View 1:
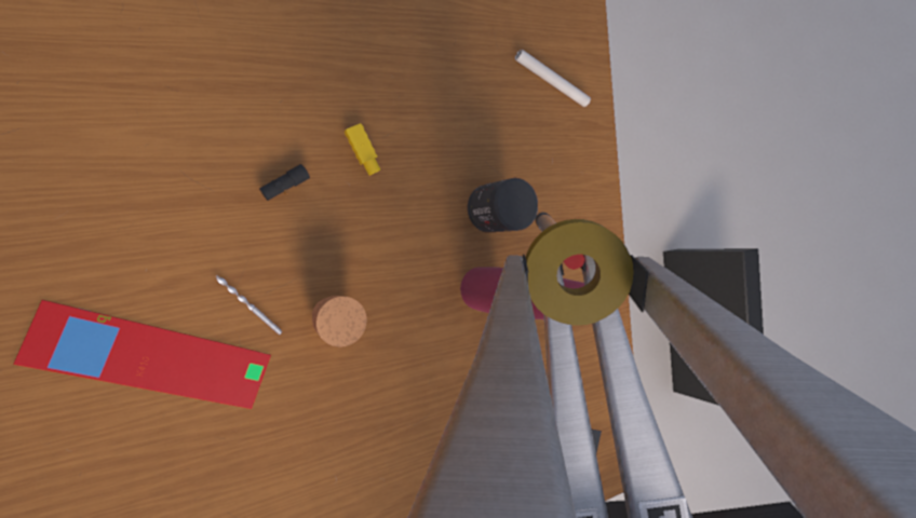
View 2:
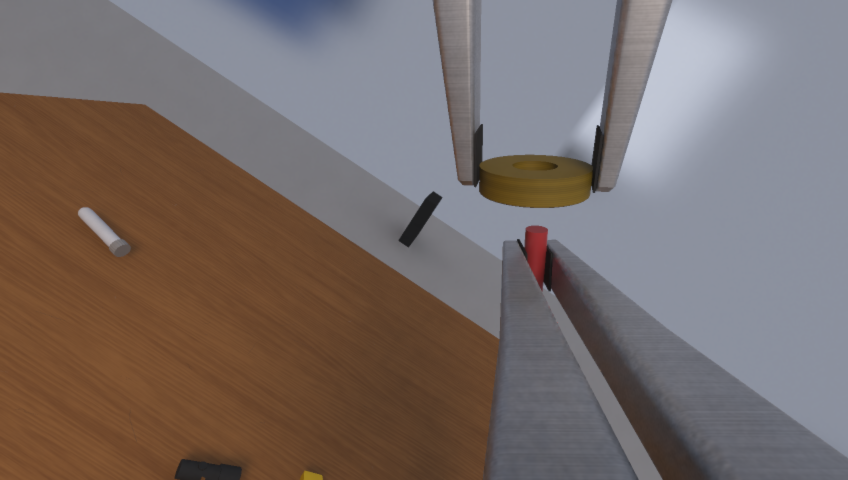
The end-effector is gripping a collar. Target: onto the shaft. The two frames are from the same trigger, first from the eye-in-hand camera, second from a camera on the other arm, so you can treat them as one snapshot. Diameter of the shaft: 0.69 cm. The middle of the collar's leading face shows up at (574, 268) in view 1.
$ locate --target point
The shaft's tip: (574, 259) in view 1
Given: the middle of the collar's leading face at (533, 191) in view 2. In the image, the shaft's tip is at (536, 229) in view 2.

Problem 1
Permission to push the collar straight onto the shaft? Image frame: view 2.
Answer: Yes. It's lined up and straight, so push it straight on.
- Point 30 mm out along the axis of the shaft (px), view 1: (592, 283)
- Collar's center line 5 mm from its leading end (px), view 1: (577, 272)
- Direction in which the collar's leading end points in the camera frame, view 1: [0.07, -0.22, 0.97]
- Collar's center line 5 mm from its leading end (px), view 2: (534, 175)
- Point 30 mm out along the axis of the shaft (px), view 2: (544, 131)
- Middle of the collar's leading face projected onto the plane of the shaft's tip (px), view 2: (530, 229)
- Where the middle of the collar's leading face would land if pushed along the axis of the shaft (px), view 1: (568, 260)
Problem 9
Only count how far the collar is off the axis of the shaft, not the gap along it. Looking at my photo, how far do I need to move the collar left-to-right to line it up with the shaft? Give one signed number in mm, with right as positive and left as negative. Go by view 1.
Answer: +1.9 mm
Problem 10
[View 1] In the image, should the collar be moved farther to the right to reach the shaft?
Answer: Yes
